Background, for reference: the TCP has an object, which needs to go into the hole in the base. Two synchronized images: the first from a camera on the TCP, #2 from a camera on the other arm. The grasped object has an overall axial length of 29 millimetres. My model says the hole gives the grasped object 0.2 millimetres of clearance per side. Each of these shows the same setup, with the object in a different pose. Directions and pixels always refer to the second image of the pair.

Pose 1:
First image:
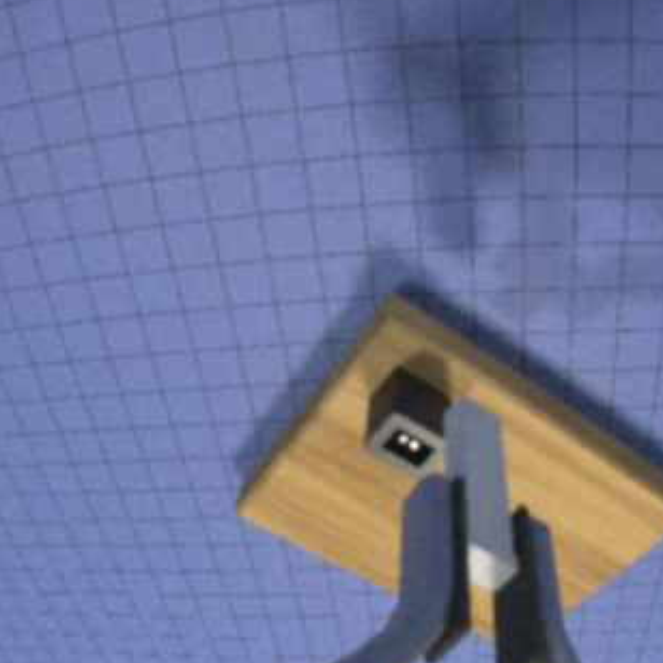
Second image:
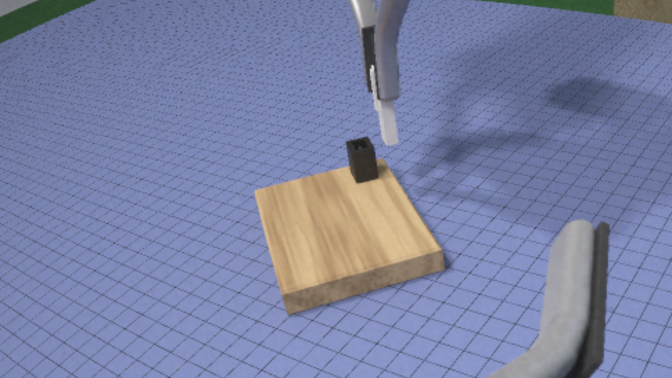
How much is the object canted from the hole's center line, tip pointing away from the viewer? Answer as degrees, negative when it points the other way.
0.5

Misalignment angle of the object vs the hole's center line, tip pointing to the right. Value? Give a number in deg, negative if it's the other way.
0.9

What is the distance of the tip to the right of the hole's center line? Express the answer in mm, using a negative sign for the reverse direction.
11.3

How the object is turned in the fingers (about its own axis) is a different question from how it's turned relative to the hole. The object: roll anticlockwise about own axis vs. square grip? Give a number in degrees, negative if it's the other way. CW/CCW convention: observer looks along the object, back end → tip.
-6.4

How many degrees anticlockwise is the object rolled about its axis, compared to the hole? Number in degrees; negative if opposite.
-0.4

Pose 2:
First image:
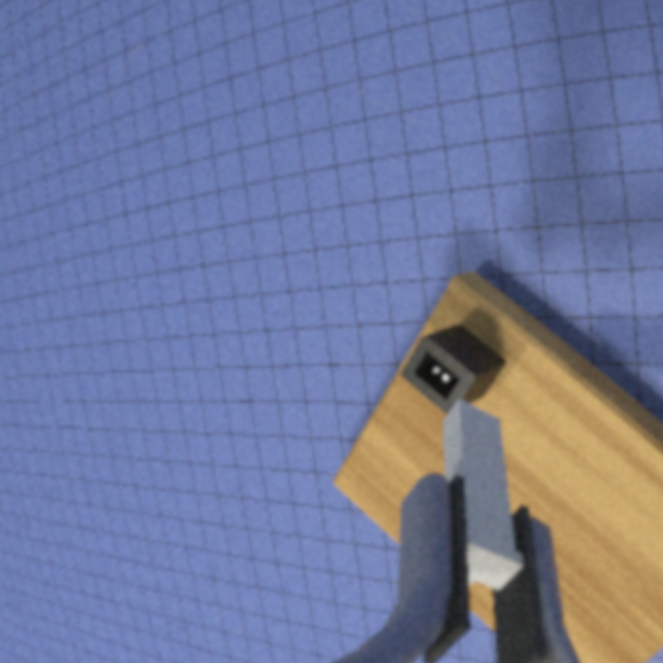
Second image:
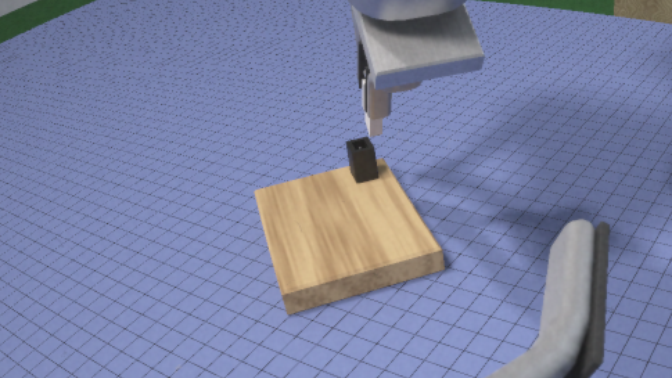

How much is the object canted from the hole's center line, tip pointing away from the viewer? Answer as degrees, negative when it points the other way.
34.2

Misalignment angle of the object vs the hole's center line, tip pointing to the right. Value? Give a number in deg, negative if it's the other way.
-4.0

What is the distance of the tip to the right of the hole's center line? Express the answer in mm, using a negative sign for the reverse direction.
5.8

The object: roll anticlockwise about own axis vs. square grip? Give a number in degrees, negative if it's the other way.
0.0

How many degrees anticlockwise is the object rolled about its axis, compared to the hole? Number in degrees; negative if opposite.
-2.8

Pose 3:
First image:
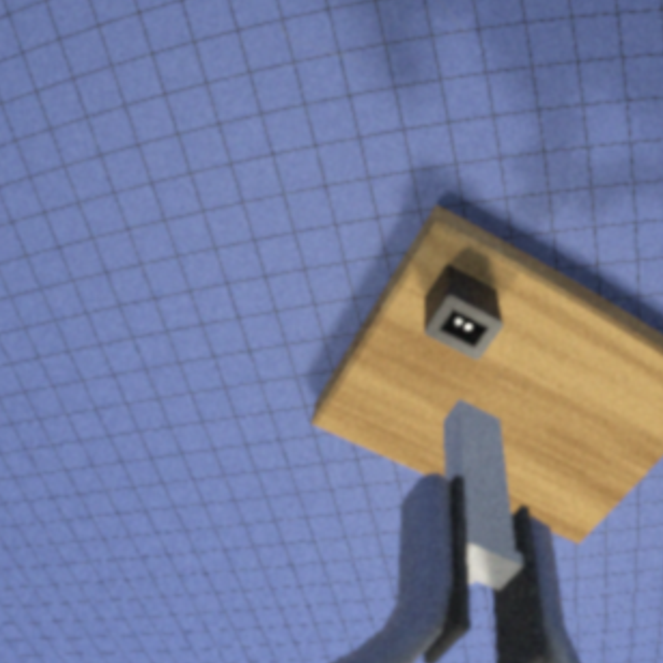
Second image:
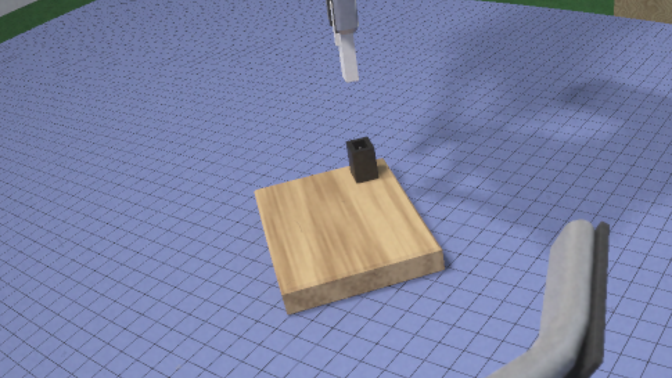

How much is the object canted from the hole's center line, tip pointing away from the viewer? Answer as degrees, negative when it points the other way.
0.0

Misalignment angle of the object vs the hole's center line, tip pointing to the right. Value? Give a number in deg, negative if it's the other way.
0.0

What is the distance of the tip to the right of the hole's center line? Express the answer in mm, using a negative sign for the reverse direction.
0.0

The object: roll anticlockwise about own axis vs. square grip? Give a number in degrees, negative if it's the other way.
0.0

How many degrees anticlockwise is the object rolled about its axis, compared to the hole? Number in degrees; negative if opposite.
0.0

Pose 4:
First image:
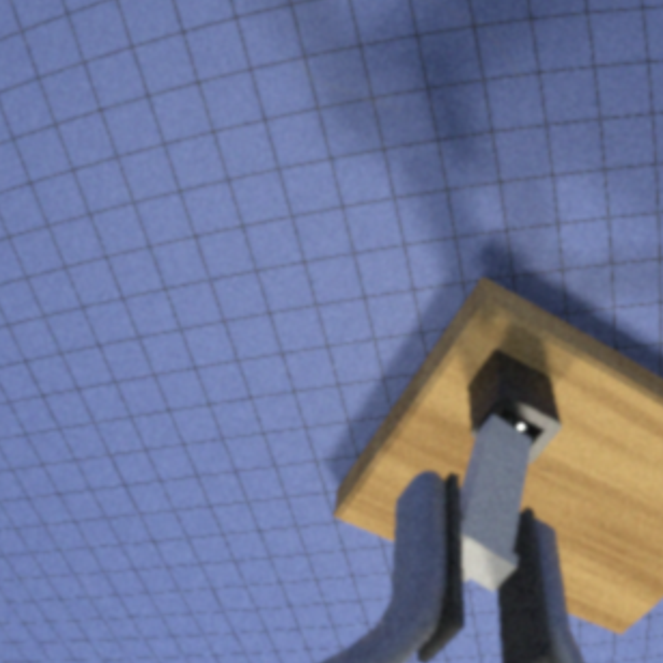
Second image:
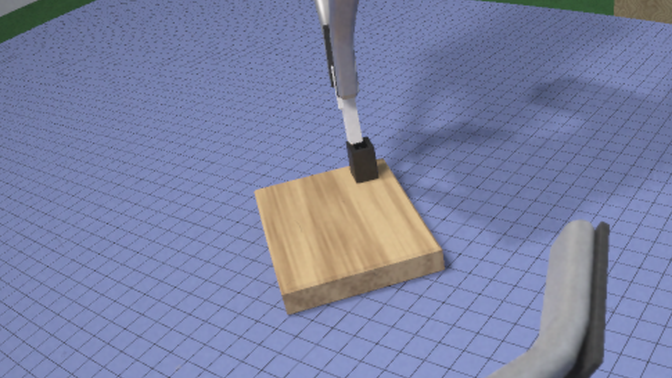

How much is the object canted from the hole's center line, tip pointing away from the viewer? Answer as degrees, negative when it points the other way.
-12.9

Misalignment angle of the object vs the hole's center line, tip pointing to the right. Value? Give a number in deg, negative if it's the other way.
2.2

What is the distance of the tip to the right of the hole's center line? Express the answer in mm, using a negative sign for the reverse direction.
-1.6

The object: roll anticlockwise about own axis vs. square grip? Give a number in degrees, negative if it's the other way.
0.0

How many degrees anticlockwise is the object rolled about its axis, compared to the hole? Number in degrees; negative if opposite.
0.0

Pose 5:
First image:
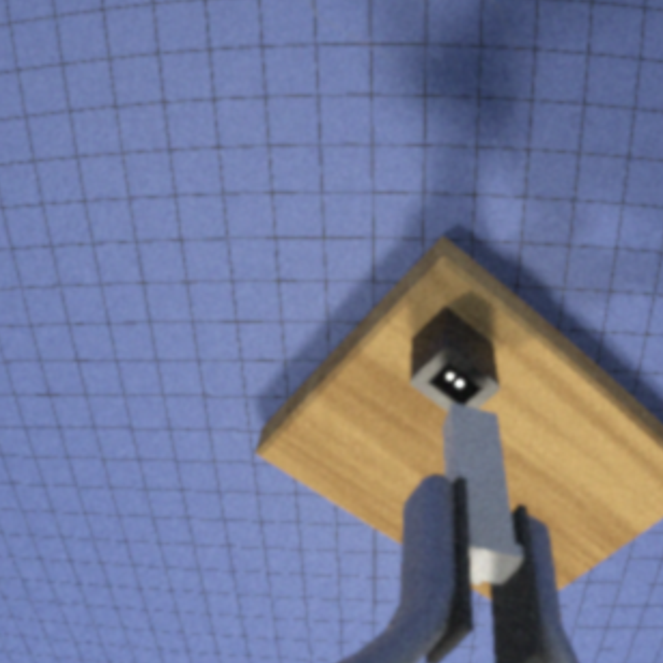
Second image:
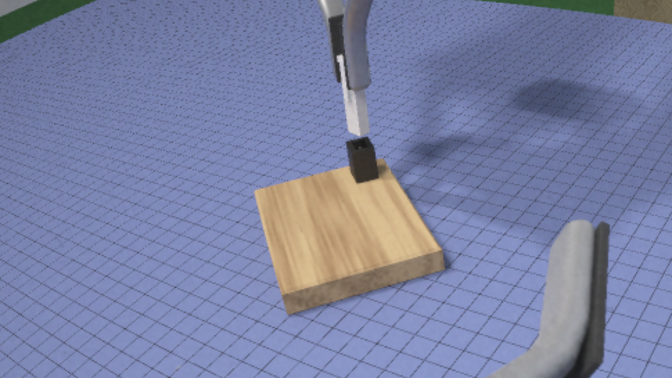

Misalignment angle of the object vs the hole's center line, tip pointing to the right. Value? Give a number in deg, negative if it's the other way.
-0.7

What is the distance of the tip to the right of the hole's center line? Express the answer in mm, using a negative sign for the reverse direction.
0.4

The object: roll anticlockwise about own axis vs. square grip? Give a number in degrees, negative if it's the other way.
14.6

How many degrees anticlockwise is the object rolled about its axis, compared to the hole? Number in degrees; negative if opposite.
25.9

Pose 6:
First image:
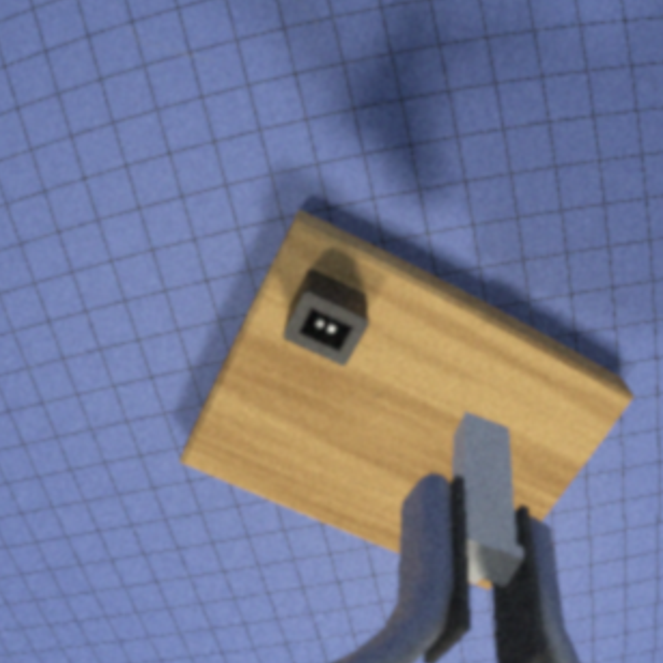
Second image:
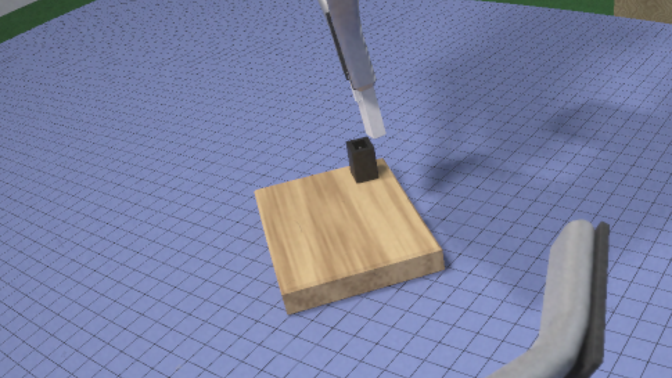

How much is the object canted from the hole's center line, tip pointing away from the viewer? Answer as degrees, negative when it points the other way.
-4.0

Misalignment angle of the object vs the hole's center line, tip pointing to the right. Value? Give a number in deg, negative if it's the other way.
7.2

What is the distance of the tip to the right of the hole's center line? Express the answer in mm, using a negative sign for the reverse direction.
6.2

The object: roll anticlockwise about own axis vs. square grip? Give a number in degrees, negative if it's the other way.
8.8

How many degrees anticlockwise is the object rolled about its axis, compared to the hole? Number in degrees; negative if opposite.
8.5
